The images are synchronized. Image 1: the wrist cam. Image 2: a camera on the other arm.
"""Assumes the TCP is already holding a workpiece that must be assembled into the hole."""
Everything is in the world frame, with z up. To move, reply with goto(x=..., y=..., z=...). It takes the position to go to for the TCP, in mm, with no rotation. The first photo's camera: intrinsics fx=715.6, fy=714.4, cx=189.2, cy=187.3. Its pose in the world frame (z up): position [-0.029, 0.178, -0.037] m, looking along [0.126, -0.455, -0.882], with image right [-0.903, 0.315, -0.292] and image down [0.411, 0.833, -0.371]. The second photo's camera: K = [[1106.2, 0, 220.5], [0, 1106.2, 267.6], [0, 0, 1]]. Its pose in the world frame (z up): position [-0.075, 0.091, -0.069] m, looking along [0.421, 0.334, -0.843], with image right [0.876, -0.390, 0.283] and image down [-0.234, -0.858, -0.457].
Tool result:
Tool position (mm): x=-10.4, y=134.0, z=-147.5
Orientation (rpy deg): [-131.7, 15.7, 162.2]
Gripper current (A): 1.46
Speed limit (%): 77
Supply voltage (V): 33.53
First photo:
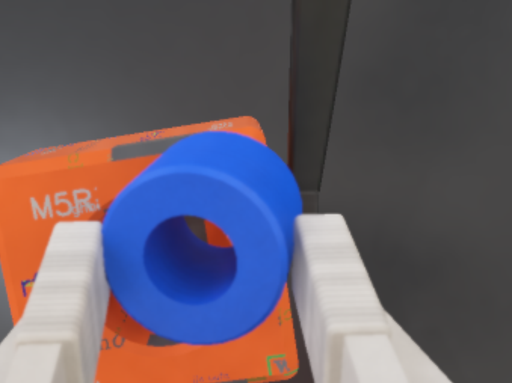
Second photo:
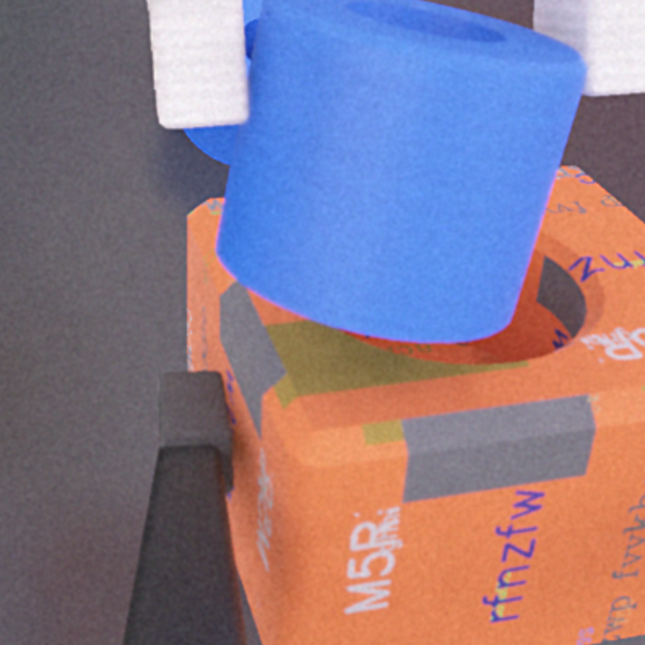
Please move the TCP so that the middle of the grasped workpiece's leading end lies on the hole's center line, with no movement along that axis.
goto(x=8.6, y=141.2, z=-152.4)
